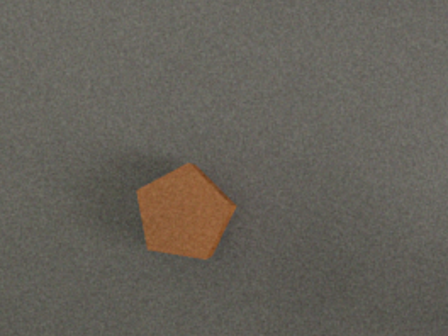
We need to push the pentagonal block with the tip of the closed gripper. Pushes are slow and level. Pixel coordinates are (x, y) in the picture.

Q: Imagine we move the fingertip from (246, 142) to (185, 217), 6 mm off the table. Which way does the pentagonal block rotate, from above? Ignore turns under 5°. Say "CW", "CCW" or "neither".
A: neither
